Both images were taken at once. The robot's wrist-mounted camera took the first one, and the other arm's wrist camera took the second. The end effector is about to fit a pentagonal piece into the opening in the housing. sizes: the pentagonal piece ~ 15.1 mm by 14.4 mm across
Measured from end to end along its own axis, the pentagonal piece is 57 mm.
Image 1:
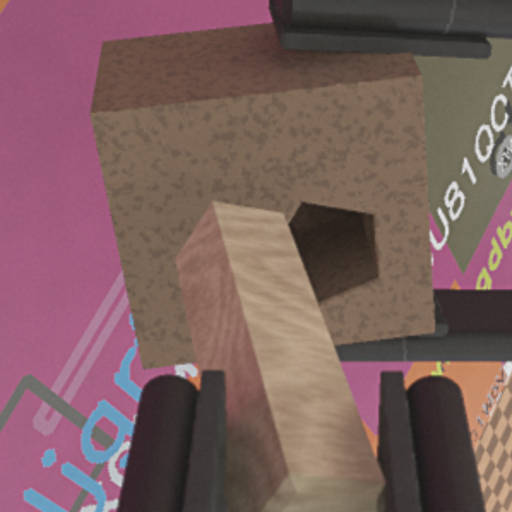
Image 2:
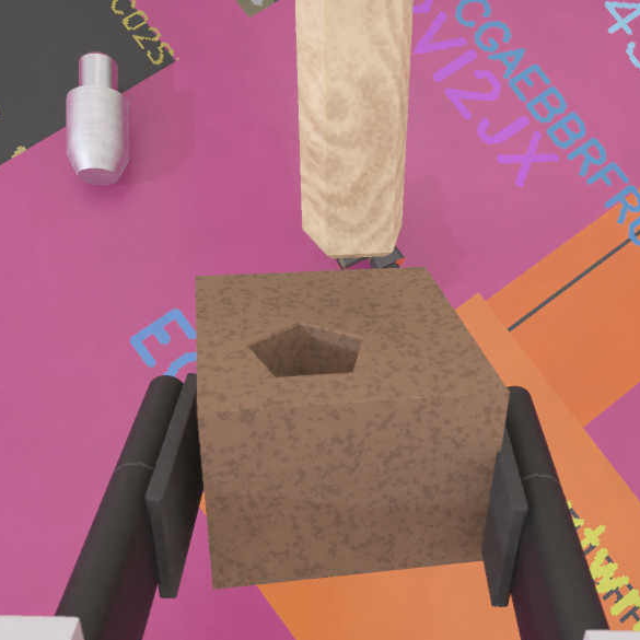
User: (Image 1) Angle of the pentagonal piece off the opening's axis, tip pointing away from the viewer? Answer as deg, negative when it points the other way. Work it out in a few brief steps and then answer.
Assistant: Tip at (235, 247)
50 mm back along its center line: (306, 489)
If it were straight, that would be at (251, 484)
The difference has a component of 14.7 px away from the viewer
At about 8.09 px/mm, that's 14.7 / 8.09 = 1.8 mm
Its back end leans asin(1.8 / 50) = 2° that way, so its tip points toward the viewer
Answer: -2
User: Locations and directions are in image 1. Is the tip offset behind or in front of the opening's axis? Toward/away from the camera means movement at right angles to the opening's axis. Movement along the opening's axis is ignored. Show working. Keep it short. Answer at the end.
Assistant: Image 1: tip at (235, 247), opening at (326, 253)
Image 2: tip at (354, 241), opening at (308, 349)
Let g be the gap along the axis, d the offset away from image 1's camera, and s the offset to the right in image 1
s ≈ -12.2 mm
In image 1 it looks -3.1 mm out along the axis: 0.47 g + 0.88 d + 0.06 s = -3.1
In image 2 it looks 16.2 mm out along the axis: 0.89 g - 0.06 d - 0.46 s = 16.2
Solving: g = 11.3 mm, d = -8.7 mm
Answer: In front
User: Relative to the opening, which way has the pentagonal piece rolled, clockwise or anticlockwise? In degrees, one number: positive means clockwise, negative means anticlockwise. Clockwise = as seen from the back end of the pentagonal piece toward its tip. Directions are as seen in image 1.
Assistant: +3
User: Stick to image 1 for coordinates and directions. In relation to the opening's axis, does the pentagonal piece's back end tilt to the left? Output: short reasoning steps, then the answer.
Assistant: Tip at (235, 247)
50 mm back along its center line: (306, 489)
If it were straight, that would be at (251, 484)
The difference has a component of 53.1 px to the right
At about 10.3 px/mm, that's 53.1 / 10.3 = 5.2 mm
Its back end leans asin(5.2 / 50) = 6° that way, so its tip points to the left
Answer: No
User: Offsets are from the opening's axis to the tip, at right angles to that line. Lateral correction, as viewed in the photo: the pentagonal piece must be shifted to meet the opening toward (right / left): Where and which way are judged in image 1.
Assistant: Right
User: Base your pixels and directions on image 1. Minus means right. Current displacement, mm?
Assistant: 12.2 mm
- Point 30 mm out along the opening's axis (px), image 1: (350, 366)
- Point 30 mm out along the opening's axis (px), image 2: (307, 131)
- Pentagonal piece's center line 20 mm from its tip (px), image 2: (355, 104)
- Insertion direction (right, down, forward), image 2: [-0.03, 0.86, 0.51]
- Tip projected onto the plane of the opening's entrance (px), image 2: (352, 309)
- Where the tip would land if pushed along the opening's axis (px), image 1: (232, 209)
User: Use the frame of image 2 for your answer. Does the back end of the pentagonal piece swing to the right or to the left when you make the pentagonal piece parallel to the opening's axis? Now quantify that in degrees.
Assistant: Right, 1 degree
